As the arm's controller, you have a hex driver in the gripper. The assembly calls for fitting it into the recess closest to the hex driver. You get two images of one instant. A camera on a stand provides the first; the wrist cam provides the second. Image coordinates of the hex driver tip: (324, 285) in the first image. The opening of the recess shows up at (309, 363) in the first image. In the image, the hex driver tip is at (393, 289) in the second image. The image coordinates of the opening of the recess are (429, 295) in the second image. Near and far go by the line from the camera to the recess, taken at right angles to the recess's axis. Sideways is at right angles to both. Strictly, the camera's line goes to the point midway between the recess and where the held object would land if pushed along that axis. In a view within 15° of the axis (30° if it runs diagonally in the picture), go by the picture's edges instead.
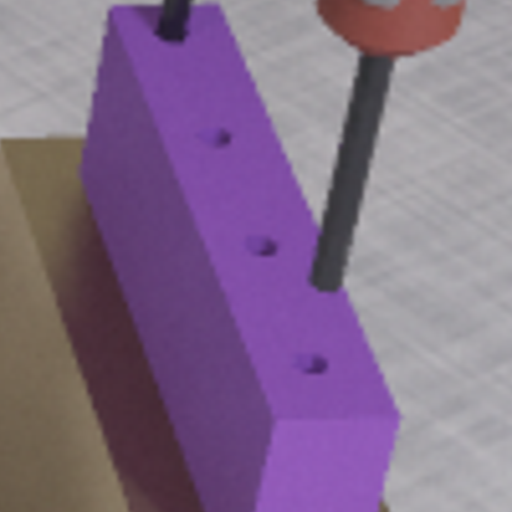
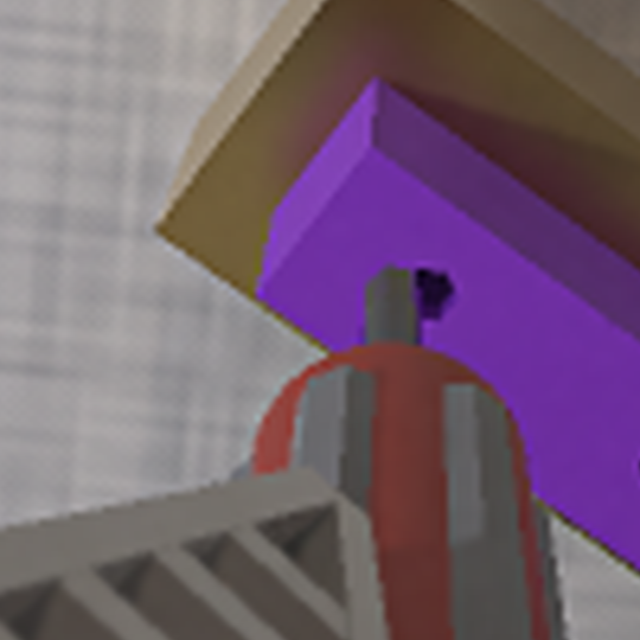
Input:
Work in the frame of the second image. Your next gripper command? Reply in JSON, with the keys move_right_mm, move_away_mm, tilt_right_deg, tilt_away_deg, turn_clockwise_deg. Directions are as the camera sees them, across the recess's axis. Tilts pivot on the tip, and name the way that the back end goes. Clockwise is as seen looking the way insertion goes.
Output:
{"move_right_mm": 3.2, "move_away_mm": 6.0, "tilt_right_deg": 0, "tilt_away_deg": 0, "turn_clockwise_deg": -9}
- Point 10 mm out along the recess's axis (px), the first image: (322, 307)
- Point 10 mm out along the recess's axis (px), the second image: (430, 326)
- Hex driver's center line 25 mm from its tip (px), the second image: (391, 381)
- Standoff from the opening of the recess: 18.7 mm
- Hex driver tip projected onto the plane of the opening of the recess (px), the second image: (394, 233)
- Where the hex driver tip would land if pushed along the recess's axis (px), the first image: (300, 390)
